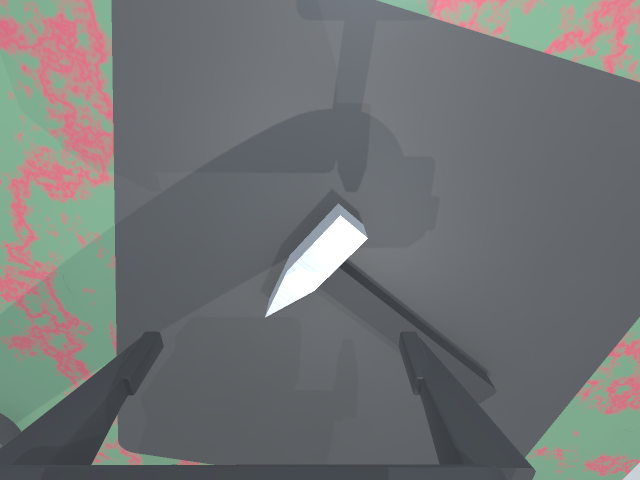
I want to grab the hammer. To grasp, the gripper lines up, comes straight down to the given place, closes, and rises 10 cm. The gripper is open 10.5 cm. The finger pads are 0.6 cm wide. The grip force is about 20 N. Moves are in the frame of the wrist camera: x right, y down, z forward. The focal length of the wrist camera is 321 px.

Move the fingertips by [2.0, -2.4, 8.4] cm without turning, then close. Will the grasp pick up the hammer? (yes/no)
yes

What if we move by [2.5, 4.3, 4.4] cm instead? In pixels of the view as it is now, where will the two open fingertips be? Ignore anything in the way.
[243, 390] and [424, 389]

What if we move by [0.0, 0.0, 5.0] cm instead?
[203, 313] and [378, 313]

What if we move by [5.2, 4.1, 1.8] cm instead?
[283, 409] and [492, 409]

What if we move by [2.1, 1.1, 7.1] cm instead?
[247, 323] and [404, 323]
